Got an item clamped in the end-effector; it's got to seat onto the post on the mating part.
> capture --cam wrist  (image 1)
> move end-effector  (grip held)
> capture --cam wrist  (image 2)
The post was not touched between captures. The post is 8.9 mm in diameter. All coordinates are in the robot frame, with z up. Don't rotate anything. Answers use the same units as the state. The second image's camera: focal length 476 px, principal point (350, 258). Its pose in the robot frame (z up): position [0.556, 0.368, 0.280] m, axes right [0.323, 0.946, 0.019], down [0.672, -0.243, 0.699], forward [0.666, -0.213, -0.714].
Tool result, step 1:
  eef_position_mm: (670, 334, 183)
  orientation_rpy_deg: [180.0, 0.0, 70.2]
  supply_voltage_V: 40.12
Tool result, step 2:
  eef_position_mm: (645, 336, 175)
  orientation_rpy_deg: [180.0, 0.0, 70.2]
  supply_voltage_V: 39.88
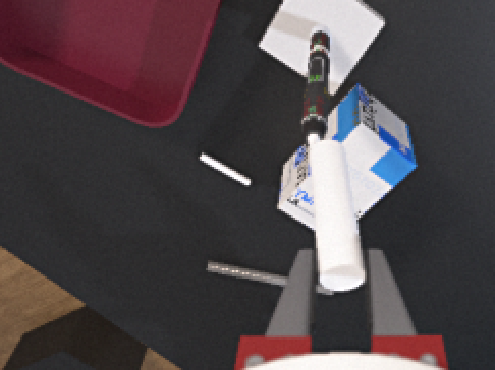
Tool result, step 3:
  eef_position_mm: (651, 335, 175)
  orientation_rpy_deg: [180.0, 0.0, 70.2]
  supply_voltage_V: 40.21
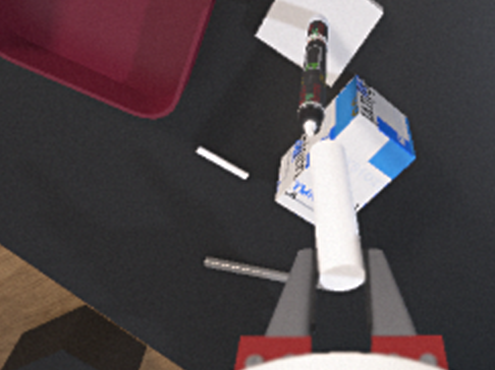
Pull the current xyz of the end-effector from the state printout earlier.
(651, 335, 175)
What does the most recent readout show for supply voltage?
40.21 V
